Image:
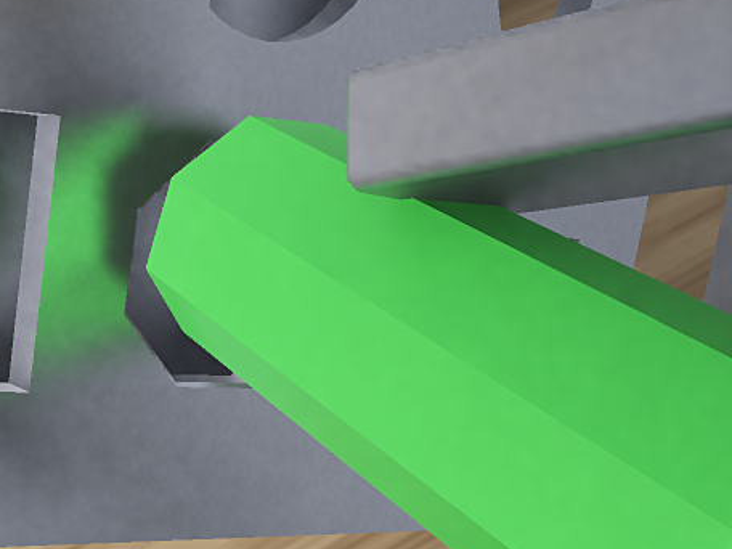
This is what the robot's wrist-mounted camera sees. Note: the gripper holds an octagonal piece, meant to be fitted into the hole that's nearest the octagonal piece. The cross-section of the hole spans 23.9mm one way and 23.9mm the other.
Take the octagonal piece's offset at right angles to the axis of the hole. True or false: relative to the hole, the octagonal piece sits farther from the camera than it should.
False
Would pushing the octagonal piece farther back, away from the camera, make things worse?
No
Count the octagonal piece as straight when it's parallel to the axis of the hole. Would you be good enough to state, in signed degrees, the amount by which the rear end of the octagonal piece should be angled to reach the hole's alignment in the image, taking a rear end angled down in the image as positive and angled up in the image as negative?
-15°
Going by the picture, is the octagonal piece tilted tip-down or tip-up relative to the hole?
tip-up
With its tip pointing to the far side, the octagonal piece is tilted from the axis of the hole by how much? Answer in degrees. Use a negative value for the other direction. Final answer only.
-1
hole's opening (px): (234, 268)
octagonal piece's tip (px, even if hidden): (247, 227)
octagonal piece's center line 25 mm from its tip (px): (417, 334)
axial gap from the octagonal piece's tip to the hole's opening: 4 mm
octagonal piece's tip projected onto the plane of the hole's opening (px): (220, 223)
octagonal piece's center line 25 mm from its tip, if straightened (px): (439, 255)
